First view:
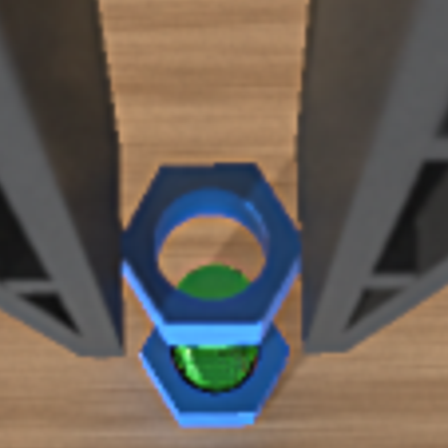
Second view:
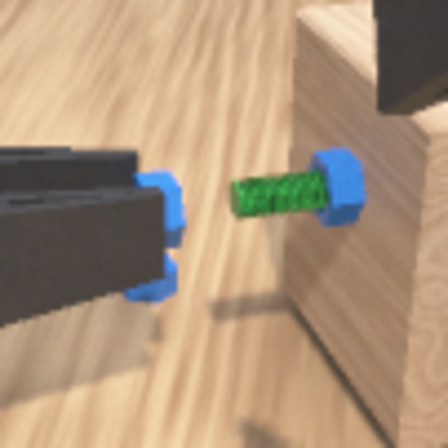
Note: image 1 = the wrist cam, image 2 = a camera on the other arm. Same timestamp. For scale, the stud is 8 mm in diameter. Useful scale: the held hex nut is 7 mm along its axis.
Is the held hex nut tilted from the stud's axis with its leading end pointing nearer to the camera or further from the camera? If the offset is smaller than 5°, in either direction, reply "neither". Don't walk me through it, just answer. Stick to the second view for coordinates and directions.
neither
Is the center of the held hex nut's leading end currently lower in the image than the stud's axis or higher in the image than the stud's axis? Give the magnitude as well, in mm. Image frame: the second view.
Lower, 0.2 mm
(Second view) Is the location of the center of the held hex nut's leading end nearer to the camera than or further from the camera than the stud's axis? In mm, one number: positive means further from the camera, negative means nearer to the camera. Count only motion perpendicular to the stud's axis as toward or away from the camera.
-0.2
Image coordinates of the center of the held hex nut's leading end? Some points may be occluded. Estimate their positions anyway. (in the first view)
(211, 267)
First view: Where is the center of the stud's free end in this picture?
(215, 305)
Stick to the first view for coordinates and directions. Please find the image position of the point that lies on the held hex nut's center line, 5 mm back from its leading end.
(211, 250)
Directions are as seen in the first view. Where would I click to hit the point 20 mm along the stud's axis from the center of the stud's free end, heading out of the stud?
(214, 239)
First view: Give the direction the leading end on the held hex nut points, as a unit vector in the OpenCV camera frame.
[-0.07, 0.08, 0.99]
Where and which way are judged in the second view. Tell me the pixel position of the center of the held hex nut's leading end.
(175, 208)
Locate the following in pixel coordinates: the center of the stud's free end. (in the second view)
(234, 200)
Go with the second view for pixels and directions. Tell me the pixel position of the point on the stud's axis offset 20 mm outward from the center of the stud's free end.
(131, 212)
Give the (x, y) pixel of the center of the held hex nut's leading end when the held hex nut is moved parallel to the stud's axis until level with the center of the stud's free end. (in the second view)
(234, 201)
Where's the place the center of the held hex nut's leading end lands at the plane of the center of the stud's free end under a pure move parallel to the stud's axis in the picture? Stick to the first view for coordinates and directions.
(212, 304)
